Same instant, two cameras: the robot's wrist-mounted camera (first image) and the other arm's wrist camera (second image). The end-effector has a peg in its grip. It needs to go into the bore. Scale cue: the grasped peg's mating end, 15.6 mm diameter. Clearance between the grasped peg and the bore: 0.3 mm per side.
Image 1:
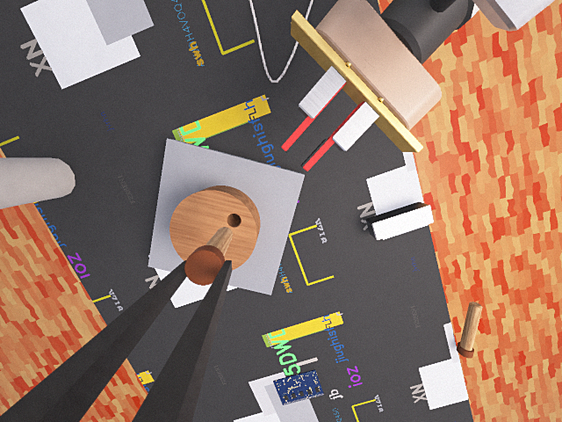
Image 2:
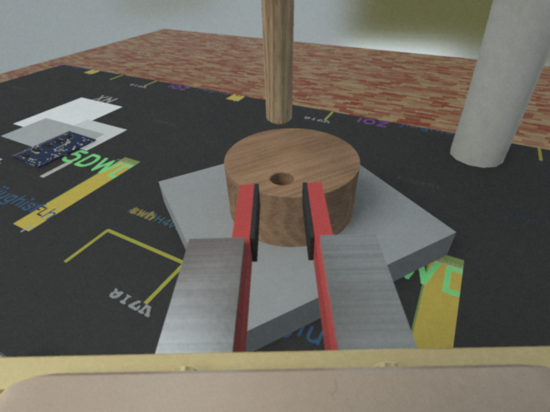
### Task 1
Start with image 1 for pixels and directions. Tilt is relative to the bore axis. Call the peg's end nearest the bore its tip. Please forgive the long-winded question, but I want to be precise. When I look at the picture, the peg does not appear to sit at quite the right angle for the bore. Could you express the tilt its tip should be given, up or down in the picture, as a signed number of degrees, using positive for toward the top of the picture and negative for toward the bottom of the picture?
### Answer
+7°

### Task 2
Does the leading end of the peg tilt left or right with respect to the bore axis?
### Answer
Left

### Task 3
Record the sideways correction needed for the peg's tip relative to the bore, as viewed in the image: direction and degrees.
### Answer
Right, 6°

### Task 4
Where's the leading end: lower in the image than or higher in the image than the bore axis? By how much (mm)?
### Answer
Lower, 2 mm

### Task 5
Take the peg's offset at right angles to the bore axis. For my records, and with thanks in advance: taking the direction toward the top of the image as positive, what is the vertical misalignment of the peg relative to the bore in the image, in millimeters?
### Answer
-2 mm
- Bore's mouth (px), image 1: (233, 220)
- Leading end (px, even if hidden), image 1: (224, 234)
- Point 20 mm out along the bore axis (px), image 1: (229, 225)
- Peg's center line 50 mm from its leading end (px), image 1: (215, 249)
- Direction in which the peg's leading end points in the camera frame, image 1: [-0.11, -0.10, 0.99]
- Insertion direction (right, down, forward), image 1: [0.00, -0.21, 0.98]
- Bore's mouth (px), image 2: (282, 177)
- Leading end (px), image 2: (279, 119)
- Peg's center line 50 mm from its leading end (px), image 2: (278, 32)
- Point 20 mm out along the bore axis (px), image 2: (281, 152)
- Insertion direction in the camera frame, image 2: [0.02, 0.79, 0.61]
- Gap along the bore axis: 42 mm
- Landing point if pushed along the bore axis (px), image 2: (280, 176)
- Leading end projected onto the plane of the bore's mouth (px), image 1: (233, 222)

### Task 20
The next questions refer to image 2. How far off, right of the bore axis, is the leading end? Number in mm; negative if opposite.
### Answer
-1

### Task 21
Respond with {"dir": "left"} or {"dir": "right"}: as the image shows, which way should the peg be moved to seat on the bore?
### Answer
{"dir": "right"}
